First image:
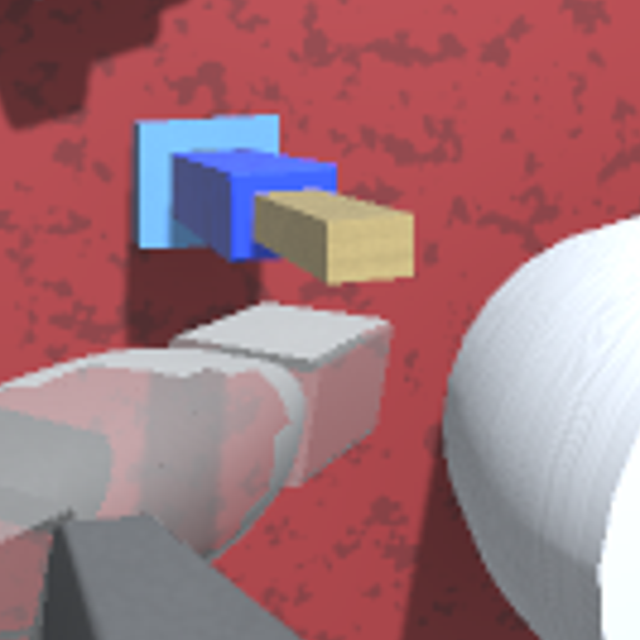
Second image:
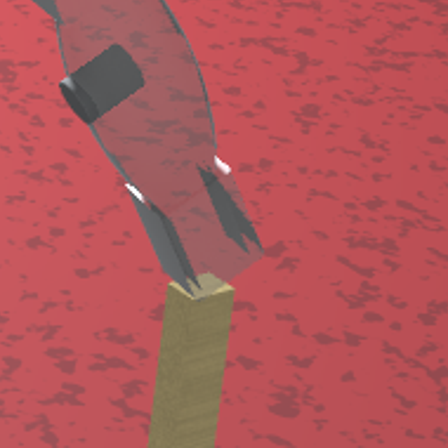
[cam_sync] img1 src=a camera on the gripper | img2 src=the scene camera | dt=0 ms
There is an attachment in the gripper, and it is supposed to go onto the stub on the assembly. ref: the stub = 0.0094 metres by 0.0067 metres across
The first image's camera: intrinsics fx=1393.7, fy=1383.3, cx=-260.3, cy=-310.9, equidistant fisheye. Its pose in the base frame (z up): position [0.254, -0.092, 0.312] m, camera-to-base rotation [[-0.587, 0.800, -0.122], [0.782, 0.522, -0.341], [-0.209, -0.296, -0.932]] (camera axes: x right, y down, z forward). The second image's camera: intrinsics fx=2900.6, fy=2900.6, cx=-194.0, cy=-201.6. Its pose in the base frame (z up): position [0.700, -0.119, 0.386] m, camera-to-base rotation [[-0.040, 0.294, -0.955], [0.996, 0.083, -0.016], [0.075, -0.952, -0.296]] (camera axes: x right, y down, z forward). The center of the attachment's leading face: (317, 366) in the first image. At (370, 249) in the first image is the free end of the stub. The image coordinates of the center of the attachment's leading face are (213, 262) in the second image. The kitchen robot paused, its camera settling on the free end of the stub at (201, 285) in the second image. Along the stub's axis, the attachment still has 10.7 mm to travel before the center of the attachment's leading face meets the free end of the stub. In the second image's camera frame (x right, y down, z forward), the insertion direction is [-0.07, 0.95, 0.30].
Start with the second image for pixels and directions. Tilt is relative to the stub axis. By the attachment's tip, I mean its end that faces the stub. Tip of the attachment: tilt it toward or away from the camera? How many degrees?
Toward, 23°
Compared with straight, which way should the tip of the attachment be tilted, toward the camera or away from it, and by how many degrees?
Toward the camera, 23°
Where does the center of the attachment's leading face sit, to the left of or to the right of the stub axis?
Right
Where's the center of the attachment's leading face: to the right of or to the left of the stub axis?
Right
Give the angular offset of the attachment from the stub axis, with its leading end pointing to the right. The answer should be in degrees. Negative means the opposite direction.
21
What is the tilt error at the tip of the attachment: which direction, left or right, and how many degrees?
Right, 21°
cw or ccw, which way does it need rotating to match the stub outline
ccw
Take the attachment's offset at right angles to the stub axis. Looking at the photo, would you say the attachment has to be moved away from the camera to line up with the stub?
Yes
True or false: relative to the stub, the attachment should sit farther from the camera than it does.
True
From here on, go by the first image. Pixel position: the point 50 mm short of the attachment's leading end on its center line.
(57, 499)
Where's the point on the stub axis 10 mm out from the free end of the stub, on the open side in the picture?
(393, 258)
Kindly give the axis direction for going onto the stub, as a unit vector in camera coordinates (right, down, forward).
[0.21, 0.30, 0.93]
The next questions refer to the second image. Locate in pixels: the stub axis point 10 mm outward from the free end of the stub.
(208, 232)
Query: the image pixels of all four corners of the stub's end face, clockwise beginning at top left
(167, 283), (209, 272), (234, 288), (193, 299)
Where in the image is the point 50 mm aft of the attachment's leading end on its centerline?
(122, 48)
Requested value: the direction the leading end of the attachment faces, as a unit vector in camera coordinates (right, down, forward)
[0.36, 0.76, 0.54]
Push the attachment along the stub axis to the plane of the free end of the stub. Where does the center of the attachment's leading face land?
(206, 320)
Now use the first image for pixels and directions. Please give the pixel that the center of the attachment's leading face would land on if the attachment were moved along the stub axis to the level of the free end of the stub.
(298, 348)
